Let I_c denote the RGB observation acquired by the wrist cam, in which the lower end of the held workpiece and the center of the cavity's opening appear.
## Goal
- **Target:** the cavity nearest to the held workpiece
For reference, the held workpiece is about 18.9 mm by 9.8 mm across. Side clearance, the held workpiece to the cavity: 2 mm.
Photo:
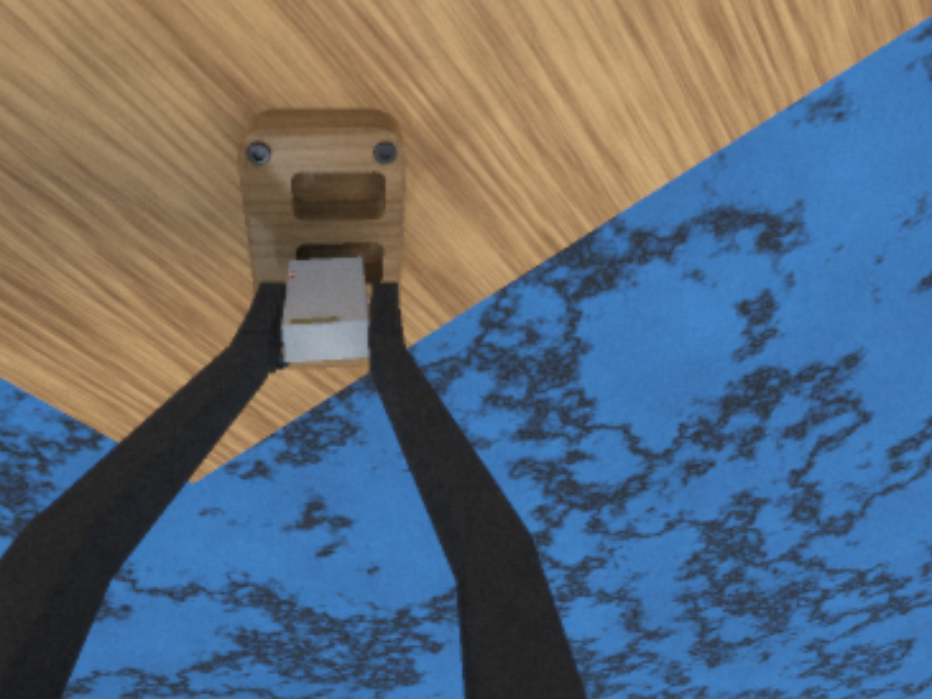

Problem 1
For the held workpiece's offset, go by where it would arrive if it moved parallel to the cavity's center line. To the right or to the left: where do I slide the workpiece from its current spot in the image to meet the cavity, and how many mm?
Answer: To the right, 3.4 mm
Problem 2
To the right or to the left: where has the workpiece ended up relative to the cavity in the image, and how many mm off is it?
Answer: To the left, 3.4 mm
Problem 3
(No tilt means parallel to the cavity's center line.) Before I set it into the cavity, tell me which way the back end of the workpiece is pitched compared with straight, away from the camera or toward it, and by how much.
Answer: Toward the camera by 8.6°
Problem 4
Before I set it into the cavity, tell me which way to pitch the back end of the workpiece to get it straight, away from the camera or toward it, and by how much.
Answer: Away from the camera by 8.6°
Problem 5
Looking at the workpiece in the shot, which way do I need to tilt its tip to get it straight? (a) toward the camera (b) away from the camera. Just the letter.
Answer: a
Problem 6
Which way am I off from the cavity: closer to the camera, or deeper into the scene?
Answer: Deeper into the scene.
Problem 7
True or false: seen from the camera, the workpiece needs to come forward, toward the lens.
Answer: True
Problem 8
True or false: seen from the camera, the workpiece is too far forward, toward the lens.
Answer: False
